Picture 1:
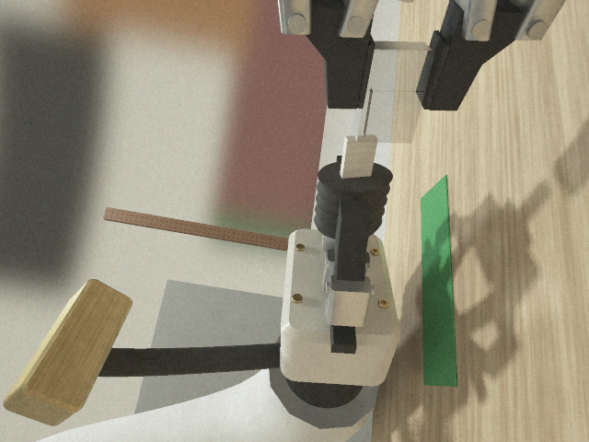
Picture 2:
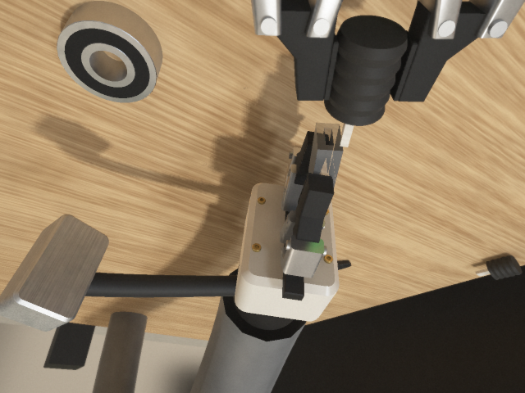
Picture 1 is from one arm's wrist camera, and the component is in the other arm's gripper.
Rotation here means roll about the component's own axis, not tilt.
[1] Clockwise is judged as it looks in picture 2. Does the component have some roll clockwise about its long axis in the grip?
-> Yes
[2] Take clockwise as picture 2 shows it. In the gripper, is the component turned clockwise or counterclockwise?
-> Clockwise
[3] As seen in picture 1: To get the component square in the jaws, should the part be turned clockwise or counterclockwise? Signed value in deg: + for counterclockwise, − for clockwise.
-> -14
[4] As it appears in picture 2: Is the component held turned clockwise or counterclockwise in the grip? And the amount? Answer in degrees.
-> 14 degrees clockwise
